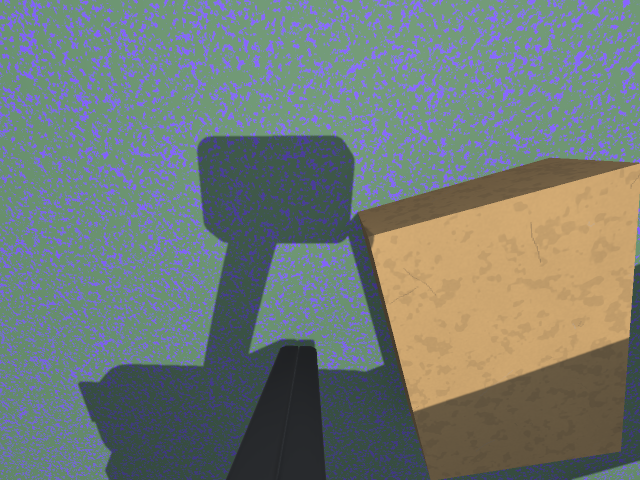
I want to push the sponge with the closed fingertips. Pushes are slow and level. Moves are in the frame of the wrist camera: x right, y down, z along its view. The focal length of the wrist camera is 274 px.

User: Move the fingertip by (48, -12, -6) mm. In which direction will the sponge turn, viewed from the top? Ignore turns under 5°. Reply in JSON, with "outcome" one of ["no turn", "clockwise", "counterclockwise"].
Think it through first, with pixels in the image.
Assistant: The push goes from (298, 351) to (433, 324).
In the image, it goes mostly right.
The center of mass is at (486, 329). Projected to the push's height, it's at (474, 314).
The push's line passes through the center of mass.
Pushing right, through the center of mass, slides it with almost no turn.
Answer: {"outcome": "no turn"}
